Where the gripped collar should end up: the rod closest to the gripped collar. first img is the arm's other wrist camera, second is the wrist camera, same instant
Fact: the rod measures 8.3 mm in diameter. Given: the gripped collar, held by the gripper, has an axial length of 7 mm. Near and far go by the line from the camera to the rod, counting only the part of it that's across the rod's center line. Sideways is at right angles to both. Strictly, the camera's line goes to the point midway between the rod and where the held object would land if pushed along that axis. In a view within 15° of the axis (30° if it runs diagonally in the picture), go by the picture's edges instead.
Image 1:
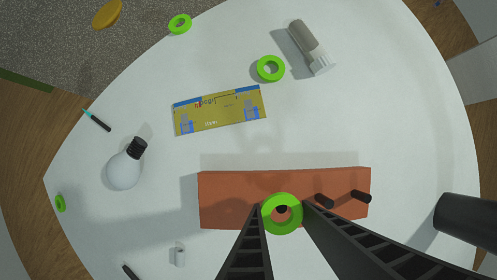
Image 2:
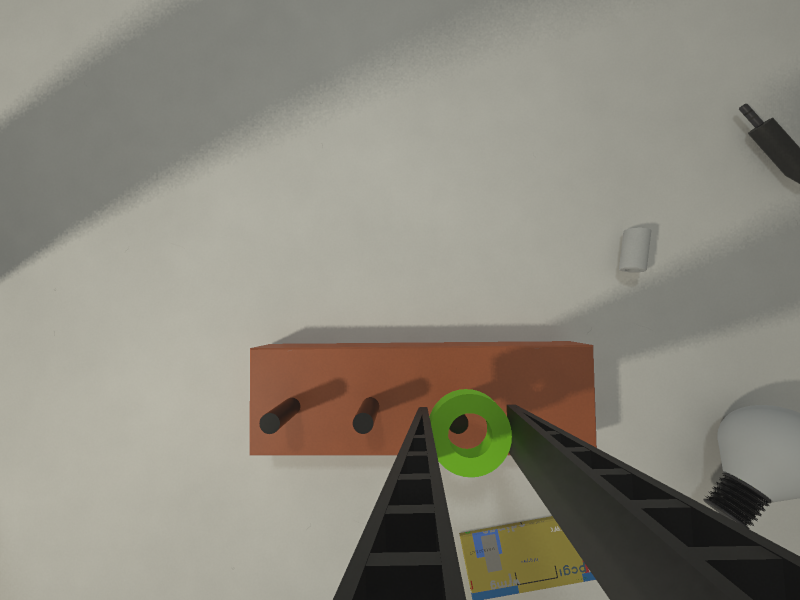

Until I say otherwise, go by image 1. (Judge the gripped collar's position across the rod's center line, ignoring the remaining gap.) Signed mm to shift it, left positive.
-2.1 mm
